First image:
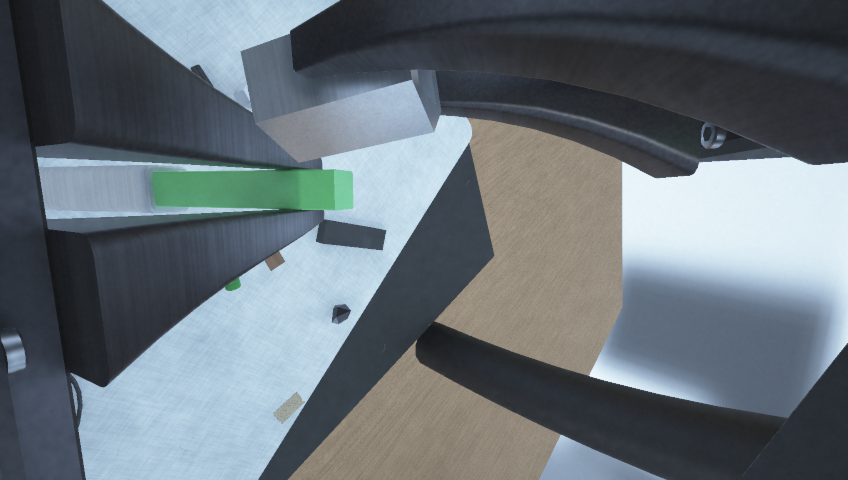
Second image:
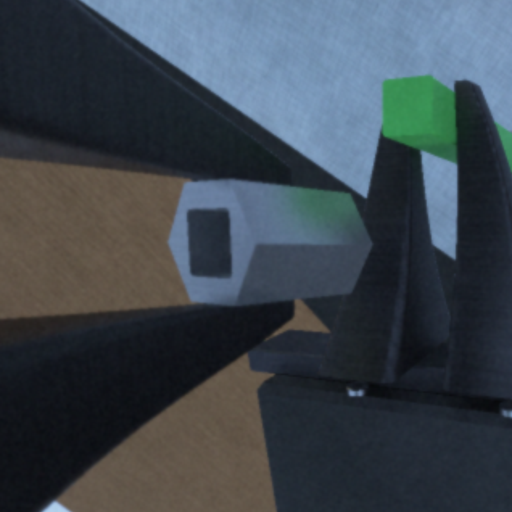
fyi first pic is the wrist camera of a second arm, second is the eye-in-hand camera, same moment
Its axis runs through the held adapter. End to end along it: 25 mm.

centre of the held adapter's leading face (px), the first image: [285, 103]
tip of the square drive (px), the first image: [344, 190]
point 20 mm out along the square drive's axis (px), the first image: [423, 190]
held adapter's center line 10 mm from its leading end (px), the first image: [337, 88]
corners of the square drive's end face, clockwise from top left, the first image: [333, 168], [352, 171], [353, 208], [335, 210]
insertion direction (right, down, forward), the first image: [-0.97, -0.04, 0.26]
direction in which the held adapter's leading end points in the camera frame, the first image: [-0.95, 0.13, 0.28]
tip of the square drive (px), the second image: [407, 106]
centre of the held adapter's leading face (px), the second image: [330, 243]
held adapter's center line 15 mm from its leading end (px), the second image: [263, 243]
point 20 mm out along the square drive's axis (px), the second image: [341, 71]
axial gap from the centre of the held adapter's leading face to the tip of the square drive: 0.0018 m
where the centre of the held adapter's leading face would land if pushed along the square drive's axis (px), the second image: [336, 243]
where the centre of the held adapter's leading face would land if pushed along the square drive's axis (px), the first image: [276, 103]
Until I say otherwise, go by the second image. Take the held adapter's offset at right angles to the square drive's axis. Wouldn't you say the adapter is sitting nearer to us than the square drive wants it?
No
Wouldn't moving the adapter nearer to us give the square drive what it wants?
Yes
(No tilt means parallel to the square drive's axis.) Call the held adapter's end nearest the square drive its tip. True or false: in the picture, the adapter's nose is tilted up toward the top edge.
True
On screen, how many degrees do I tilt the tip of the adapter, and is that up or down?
3°, down
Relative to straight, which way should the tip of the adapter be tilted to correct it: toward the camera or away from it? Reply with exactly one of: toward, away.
away
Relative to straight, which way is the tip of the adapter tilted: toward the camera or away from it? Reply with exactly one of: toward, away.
toward
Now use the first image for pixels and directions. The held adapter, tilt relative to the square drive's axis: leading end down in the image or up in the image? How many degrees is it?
10° down
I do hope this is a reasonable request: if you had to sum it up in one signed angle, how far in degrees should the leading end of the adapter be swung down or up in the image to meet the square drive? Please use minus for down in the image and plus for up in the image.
+10°
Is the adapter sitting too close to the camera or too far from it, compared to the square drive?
Too close
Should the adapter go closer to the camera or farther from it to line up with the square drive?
Farther
